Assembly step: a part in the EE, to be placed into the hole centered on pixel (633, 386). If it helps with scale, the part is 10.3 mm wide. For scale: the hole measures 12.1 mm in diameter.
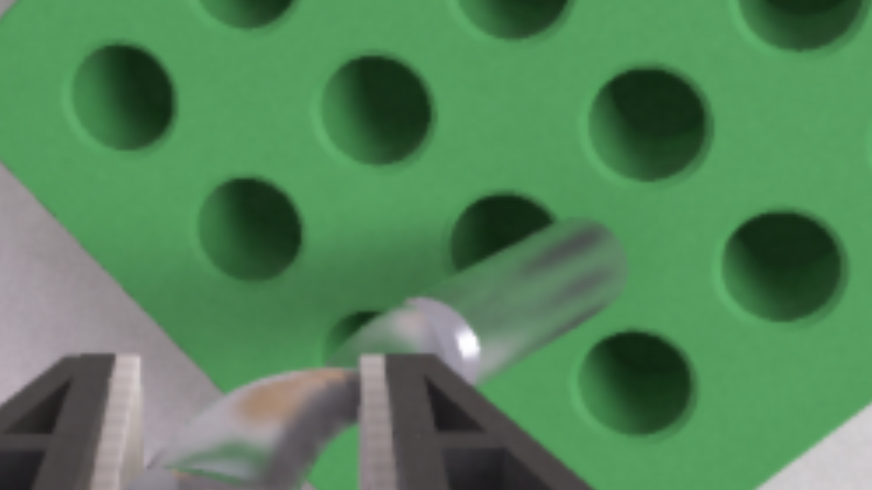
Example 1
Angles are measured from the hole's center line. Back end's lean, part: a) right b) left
b
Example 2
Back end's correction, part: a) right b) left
a
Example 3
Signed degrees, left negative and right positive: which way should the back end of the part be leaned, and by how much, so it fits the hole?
+16.4°
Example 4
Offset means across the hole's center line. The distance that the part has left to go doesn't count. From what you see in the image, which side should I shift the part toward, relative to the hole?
The right
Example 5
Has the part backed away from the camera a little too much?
No
